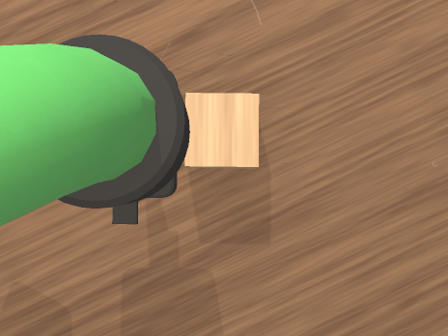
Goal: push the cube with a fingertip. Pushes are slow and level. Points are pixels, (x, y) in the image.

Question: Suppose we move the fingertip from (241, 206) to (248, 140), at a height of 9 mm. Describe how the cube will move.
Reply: It slides, and turns counterclockwise by about 45° (seen from above).
